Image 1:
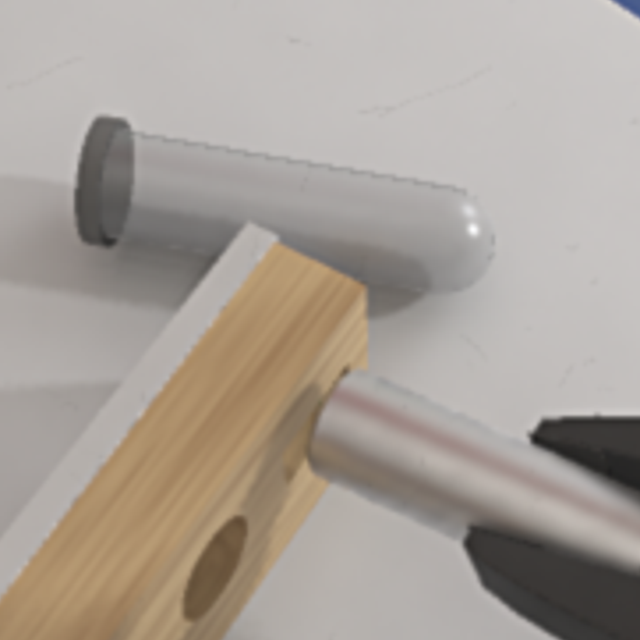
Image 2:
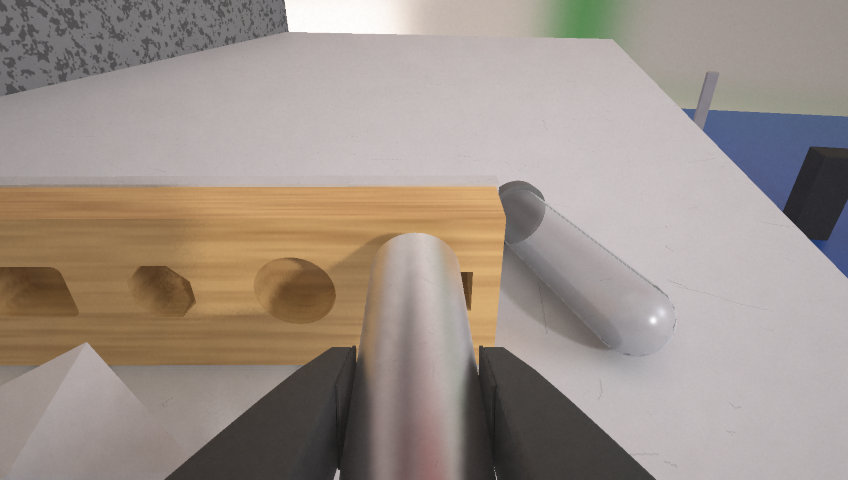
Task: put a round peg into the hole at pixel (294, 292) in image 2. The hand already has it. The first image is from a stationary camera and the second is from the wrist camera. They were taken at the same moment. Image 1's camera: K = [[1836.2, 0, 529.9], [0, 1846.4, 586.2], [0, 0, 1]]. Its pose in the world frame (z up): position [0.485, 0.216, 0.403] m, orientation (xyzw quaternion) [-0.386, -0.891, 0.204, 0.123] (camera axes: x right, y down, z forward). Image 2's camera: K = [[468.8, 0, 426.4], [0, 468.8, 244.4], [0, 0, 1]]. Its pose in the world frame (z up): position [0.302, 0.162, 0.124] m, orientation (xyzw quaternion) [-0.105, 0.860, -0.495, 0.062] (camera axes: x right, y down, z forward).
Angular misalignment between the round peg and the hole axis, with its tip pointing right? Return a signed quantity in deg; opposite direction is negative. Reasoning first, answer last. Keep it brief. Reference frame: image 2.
Tip at [415, 268]
50 mm back along its center line: [416, 392]
If it were straight, that would be at [410, 398]
The difference has a component of 4.0 px right
At about 4.71 px/mm, that's 4.0 / 4.71 = 0.8 mm
Its rear end leans asin(0.8 / 50) = 1° that way, so its tip points left
Answer: -1
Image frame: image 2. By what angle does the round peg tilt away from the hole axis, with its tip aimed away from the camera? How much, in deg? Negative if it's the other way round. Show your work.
Tip at [415, 268]
50 mm back along its center line: [416, 392]
If it were straight, that would be at [410, 398]
The difference has a component of 6.9 px closer to the camera
At about 3.46 px/mm, that's 6.9 / 3.46 = 2.0 mm
Its rear end leans asin(2.0 / 50) = 2° that way, so its tip points farther from the camera
Answer: 2
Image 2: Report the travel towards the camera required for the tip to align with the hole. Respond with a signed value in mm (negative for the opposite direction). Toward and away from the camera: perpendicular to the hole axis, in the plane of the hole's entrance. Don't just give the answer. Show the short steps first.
Image 2: tip at [415, 268], hole at [294, 292]
Image 1: tip at [331, 419], hole at [215, 568]
Let g be the gap along the axis, d the offset away from image 2's camera, and s the offset to the right in image 2
s ≈ 34.9 mm
In image 2 it looks -18.7 mm out along the axis: 0.63 g + 0.77 d - 0.14 s = -18.7
In image 1 it looks 7.2 mm out along the axis: 0.95 g + 0.25 d + 0.19 s = 7.2
Solving: g = 6.8 mm, d = -23.5 mm
Answer: -23.5
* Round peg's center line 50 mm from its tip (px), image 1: [527, 507]
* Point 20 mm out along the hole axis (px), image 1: [291, 608]
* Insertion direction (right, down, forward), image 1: [-0.88, -0.45, 0.17]
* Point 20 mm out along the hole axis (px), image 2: [278, 332]
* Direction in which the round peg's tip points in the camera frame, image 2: [-0.03, -0.47, 0.88]
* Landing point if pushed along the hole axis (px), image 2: [415, 257]
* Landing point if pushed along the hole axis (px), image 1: [305, 406]
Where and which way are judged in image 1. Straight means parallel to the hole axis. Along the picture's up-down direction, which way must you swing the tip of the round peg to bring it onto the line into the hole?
Upward
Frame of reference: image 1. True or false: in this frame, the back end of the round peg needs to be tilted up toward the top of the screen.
False
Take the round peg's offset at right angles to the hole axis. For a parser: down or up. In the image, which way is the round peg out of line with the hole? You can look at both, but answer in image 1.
up
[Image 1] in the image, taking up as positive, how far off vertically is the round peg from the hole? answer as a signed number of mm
+42.0 mm
